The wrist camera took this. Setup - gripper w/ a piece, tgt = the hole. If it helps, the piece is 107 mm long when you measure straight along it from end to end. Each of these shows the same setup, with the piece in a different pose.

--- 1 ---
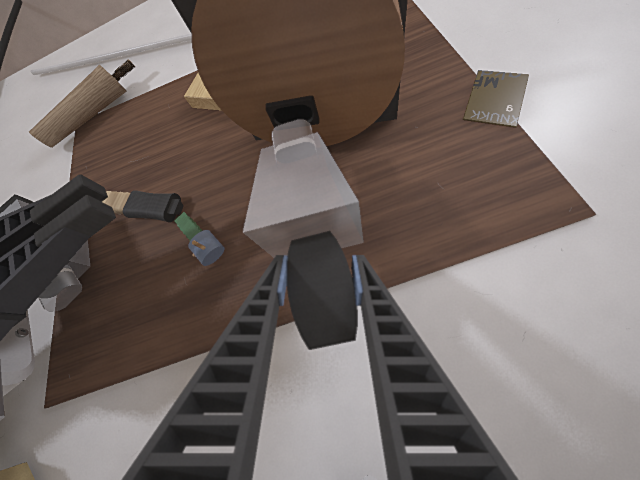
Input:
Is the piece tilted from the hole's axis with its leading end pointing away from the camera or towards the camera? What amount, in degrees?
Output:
away, 3.7 deg

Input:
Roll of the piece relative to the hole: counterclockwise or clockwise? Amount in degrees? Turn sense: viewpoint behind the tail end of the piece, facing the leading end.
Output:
clockwise, 0.4 deg

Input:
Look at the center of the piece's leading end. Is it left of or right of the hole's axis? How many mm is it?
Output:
left, 1 mm

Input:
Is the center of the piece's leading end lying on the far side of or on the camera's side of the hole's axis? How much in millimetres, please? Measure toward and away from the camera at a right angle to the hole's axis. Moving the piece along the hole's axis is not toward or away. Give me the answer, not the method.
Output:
camera's side, 2 mm

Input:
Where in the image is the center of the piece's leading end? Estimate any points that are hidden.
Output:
(291, 130)

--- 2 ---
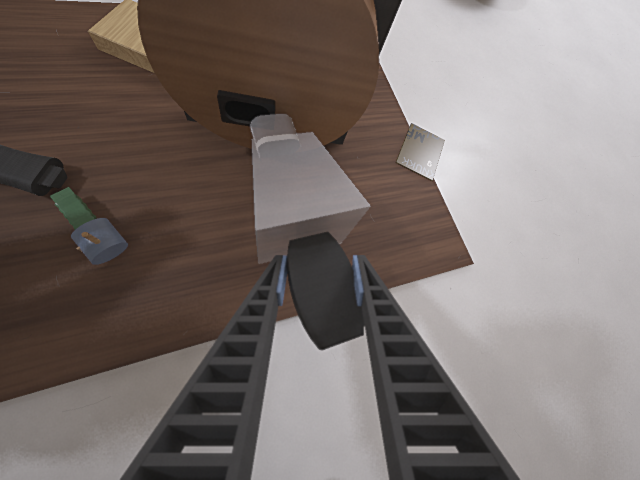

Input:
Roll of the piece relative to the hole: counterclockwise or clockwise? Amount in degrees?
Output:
counterclockwise, 0.4 deg

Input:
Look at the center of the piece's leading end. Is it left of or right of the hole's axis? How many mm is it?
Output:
right, 12 mm

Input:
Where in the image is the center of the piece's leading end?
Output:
(271, 123)

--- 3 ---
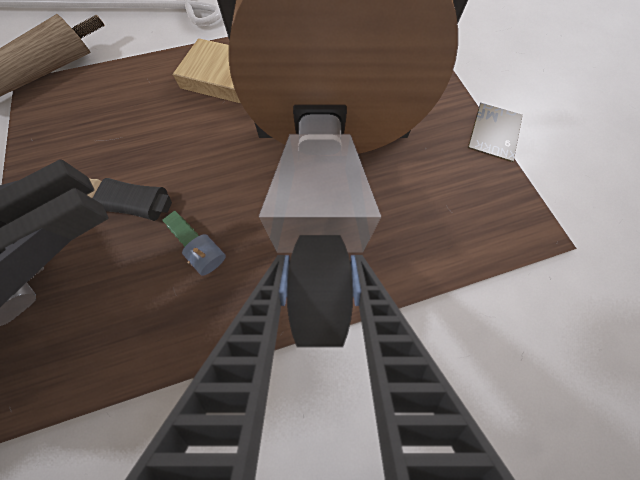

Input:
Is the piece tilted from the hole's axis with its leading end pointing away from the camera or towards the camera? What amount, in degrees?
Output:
0.0 deg

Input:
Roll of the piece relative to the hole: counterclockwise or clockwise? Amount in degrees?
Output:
0.0 deg

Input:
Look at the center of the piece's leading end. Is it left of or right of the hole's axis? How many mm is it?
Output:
0 mm

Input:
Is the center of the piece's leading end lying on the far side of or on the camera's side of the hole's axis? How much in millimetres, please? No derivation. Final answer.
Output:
0 mm

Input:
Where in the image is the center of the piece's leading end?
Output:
(320, 122)

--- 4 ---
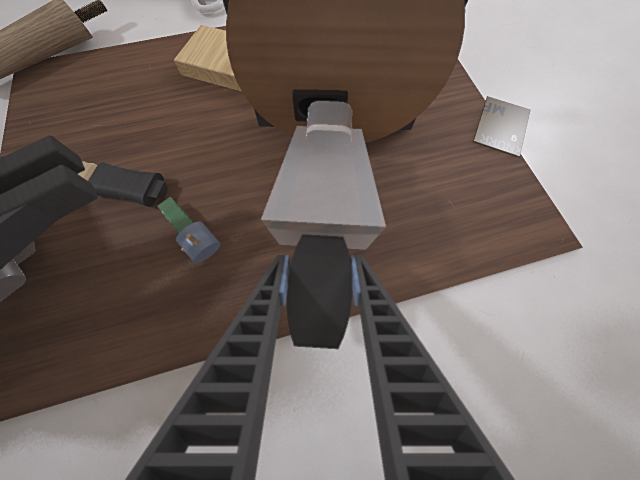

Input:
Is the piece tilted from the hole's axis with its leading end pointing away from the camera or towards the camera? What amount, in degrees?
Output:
towards, 7.3 deg

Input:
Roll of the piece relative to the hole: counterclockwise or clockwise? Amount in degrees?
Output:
0.0 deg

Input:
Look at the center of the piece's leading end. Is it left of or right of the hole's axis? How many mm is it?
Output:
right, 5 mm

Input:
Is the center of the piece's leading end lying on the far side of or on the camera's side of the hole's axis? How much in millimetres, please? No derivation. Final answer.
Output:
camera's side, 4 mm

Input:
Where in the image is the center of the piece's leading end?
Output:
(330, 109)
